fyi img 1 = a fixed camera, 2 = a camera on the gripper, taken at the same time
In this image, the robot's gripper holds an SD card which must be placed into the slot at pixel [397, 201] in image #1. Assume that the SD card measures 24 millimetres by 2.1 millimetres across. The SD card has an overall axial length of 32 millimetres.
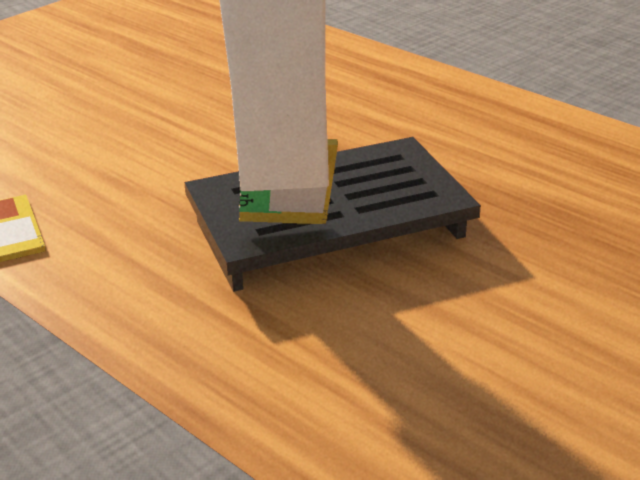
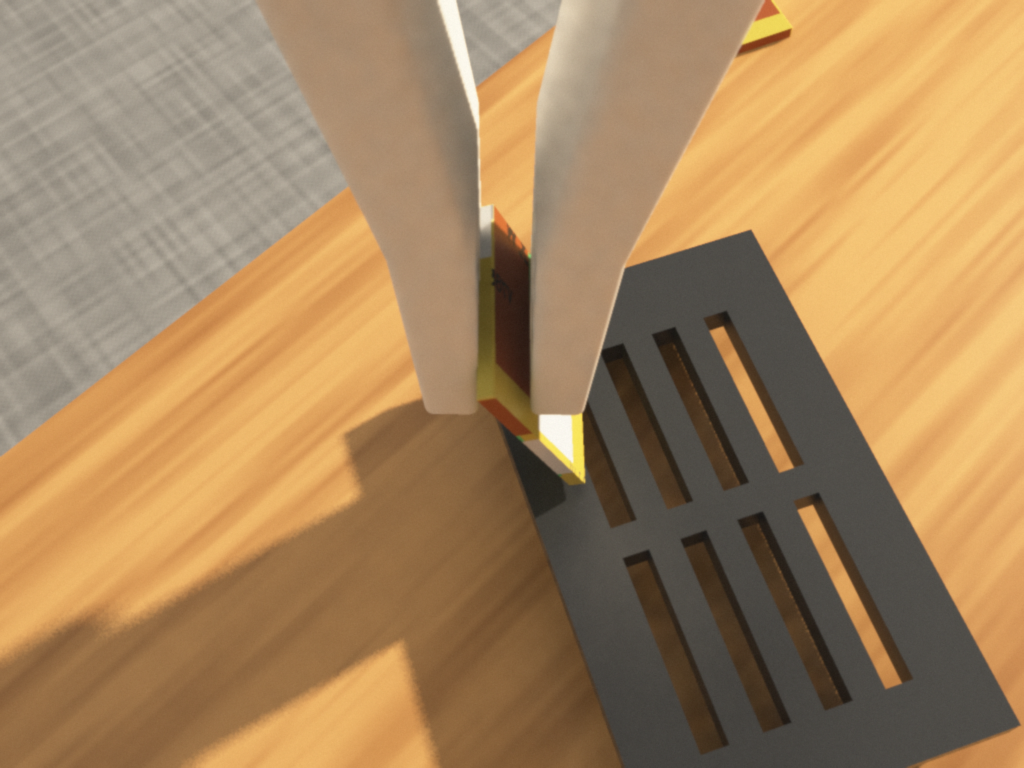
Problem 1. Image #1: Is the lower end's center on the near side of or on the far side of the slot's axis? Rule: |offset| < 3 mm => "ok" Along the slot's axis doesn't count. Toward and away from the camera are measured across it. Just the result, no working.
near side
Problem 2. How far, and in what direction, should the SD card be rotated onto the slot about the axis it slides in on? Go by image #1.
18.4 degrees counterclockwise
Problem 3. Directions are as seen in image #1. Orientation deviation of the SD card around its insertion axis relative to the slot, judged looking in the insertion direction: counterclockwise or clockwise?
clockwise
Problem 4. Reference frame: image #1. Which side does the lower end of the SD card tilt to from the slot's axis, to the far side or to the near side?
far side
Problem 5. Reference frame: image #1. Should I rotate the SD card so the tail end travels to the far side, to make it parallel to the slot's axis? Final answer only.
yes
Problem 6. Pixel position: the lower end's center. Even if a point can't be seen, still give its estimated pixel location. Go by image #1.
(282, 220)
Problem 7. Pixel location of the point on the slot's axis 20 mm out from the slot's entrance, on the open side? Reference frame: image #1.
(399, 140)
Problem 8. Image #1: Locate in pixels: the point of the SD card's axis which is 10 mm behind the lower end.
(284, 196)
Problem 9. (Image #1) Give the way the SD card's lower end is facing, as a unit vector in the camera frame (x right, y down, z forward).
[-0.09, 0.61, 0.79]
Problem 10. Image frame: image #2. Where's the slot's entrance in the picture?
(673, 647)
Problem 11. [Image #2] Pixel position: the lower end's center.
(574, 400)
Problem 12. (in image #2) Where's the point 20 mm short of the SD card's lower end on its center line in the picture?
(522, 341)
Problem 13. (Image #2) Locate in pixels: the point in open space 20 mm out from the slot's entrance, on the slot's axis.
(687, 597)
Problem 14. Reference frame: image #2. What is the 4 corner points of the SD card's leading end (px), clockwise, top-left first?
(563, 322), (578, 319), (585, 483), (570, 485)
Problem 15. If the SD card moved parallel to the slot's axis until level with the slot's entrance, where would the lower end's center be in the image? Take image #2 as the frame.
(574, 408)
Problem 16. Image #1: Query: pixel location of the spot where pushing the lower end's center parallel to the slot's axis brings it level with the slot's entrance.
(282, 227)
